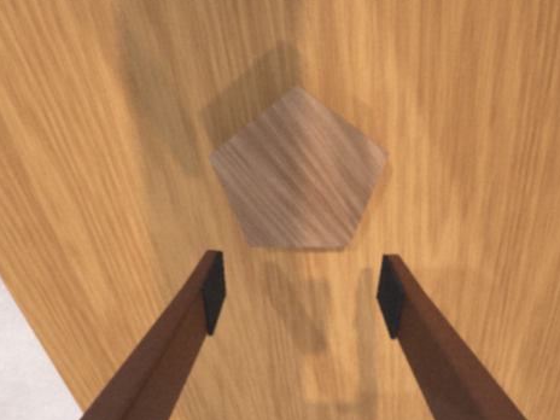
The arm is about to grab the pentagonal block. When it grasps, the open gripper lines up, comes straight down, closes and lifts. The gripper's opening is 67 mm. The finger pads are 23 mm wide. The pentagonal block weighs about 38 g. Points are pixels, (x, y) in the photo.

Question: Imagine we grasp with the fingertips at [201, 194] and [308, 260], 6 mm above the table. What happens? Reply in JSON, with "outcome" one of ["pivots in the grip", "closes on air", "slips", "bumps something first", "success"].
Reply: {"outcome": "slips"}
